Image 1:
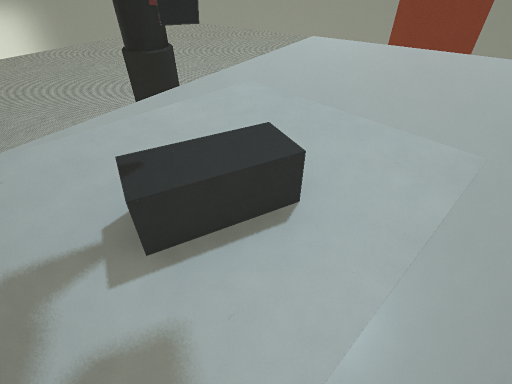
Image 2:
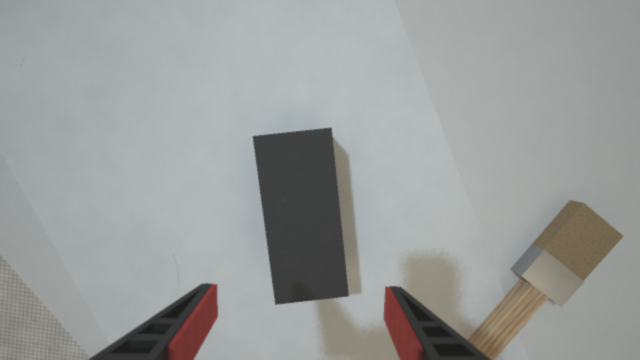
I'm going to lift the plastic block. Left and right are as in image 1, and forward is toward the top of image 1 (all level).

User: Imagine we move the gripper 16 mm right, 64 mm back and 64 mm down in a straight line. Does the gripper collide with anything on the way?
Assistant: No.
